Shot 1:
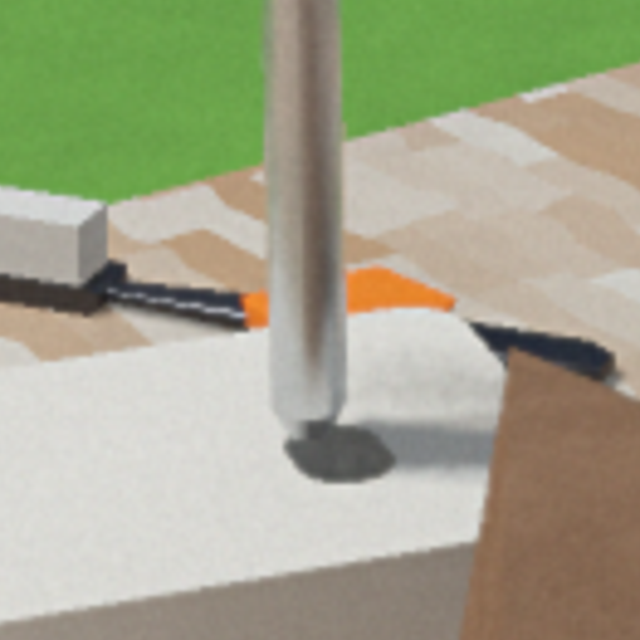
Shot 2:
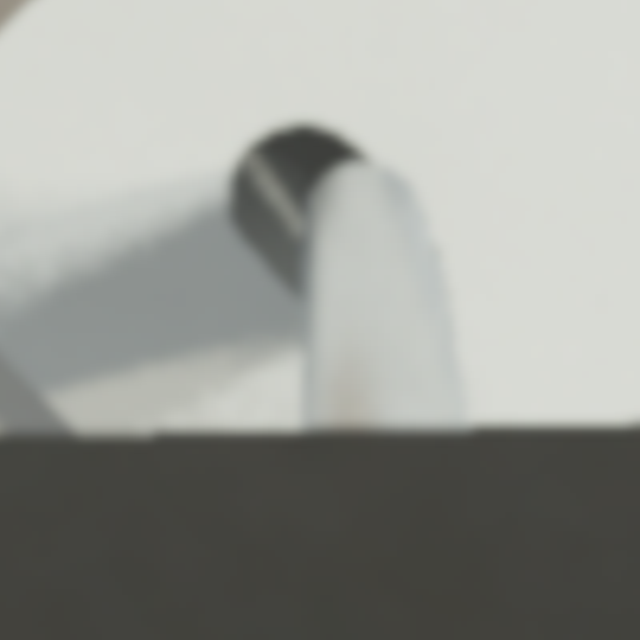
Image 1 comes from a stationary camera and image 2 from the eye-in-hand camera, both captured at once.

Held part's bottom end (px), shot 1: [309, 424]
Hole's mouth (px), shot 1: [339, 453]
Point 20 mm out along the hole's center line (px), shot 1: [335, 292]
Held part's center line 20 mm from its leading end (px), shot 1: [306, 265]
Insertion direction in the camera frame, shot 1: [0.01, 0.96, 0.28]
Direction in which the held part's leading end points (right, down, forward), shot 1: [0.00, 0.95, 0.31]
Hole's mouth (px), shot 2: [324, 219]
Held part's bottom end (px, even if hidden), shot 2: [375, 234]
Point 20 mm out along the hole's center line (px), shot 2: [329, 311]
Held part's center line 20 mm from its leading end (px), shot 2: [381, 322]
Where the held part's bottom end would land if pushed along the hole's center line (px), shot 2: [373, 221]
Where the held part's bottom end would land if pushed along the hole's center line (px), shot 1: [310, 448]

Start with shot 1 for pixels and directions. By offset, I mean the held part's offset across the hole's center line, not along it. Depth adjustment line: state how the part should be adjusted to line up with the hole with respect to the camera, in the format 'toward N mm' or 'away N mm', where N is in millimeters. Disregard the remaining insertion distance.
toward 1.7 mm

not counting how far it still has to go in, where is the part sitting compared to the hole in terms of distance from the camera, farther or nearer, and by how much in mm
farther, 1.7 mm

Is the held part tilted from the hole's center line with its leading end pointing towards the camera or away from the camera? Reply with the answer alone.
Away

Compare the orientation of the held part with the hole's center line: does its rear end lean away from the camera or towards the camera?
Towards

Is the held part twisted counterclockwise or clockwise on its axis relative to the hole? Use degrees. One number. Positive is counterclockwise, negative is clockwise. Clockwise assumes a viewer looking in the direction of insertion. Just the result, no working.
-20

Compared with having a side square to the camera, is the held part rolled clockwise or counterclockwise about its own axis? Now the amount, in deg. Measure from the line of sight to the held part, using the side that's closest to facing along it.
3° clockwise

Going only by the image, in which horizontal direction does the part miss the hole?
Leftward

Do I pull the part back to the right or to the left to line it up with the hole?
right
